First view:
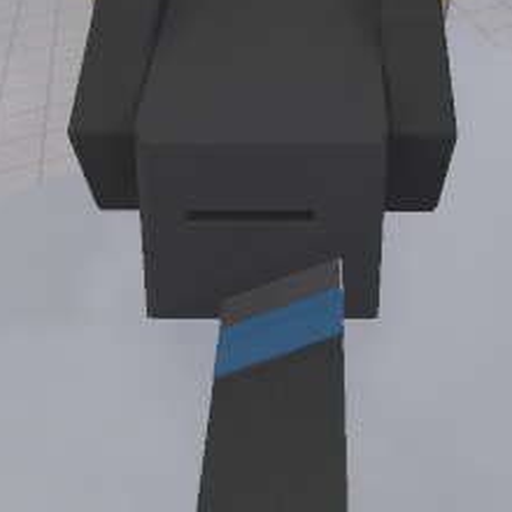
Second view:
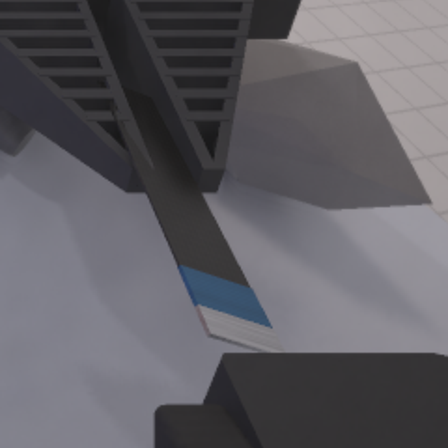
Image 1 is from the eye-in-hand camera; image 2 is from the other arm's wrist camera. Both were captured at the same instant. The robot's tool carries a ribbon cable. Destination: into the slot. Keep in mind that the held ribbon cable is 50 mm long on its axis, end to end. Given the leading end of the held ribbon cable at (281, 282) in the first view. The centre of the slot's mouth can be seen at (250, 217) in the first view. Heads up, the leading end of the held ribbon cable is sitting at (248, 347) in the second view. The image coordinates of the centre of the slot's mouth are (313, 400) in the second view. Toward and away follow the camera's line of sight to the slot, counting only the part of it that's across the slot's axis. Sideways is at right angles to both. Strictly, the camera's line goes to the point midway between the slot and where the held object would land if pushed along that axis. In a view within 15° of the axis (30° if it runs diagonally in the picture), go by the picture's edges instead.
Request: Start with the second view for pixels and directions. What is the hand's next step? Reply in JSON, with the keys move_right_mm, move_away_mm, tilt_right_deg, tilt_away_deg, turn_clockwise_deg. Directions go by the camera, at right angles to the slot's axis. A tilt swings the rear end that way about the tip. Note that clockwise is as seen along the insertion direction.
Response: {"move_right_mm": 4.5, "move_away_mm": 0.5, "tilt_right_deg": -2, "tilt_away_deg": 2, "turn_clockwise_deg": 26}

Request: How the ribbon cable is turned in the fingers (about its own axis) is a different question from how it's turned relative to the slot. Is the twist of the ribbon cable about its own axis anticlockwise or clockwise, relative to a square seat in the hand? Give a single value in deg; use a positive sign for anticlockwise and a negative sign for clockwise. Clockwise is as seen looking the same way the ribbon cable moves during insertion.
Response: 26

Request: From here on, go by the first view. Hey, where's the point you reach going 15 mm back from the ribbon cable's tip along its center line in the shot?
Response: (275, 404)

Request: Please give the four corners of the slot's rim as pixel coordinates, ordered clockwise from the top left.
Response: (186, 212), (314, 212), (314, 223), (187, 222)

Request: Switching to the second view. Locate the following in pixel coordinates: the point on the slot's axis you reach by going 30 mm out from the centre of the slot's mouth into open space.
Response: (203, 204)

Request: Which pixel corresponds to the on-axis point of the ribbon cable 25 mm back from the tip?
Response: (175, 194)

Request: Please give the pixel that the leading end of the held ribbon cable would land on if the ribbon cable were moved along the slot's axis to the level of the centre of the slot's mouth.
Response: (279, 408)

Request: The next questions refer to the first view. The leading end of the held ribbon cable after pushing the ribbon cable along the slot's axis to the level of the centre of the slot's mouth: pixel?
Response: (283, 229)
